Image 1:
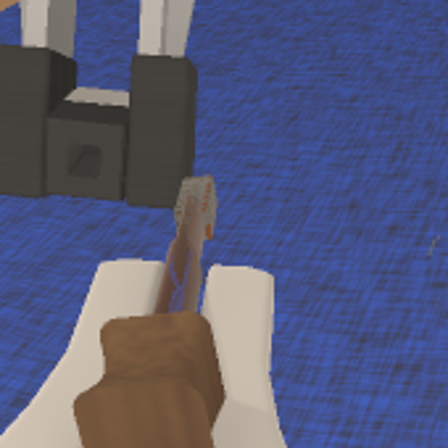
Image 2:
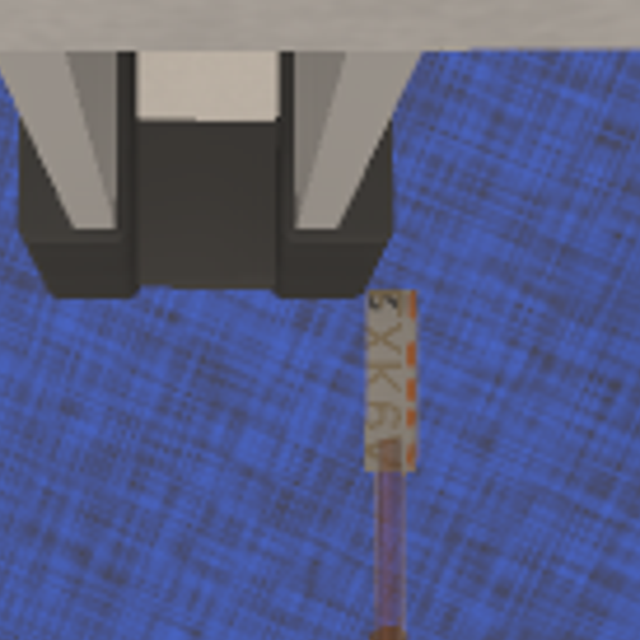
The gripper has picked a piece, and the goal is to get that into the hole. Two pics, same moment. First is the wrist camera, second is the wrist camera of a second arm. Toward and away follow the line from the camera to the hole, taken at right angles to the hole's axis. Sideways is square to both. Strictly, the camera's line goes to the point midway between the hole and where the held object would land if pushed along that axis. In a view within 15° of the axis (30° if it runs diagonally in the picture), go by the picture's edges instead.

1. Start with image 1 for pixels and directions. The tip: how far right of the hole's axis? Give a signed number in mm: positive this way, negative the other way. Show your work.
Tip at (200, 190), hole at (83, 161)
Gap along the axis ≈ 0.2 mm
Pushed straight in, it lands at (200, 190)
Its miss has a component of 118.6 px right
Scale that way ≈ 6.93 px/mm
Offset = 118.6 / 6.93 = 17.1 mm
Answer: 17.1
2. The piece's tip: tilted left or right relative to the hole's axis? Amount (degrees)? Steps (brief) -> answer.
Tip at (200, 190)
50 mm back along its center line: (171, 332)
If it were straight, that would be at (171, 332)
The difference has a component of 0.0 px right
At about 10.41 px/mm, that's 0.0 / 10.41 = 0.0 mm
Its rear end leans asin(0.0 / 50) = 0° that way
Answer: 0°
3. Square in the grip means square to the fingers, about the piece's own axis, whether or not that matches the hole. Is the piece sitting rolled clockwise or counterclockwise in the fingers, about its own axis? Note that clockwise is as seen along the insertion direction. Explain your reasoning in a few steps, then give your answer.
Across its tip, its midline runs from (185, 192) to (215, 188)
Square in the fingers, that would run from (185, 189) to (215, 191)
So it's rolled about 10° counterclockwise
Answer: counterclockwise
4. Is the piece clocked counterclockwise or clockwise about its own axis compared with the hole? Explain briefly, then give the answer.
Across its tip, its midline runs from (185, 192) to (215, 188)
Matched to the hole, that would run from (185, 189) to (215, 191)
So it's rolled about 12° counterclockwise
Answer: counterclockwise
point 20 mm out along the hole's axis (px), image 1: (56, 200)
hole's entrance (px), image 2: (204, 287)
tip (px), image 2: (393, 290)
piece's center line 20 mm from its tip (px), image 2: (390, 510)
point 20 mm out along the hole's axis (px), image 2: (202, 512)
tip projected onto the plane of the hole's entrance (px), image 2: (393, 288)
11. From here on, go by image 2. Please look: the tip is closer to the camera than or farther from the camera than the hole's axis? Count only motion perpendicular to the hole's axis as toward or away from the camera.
farther
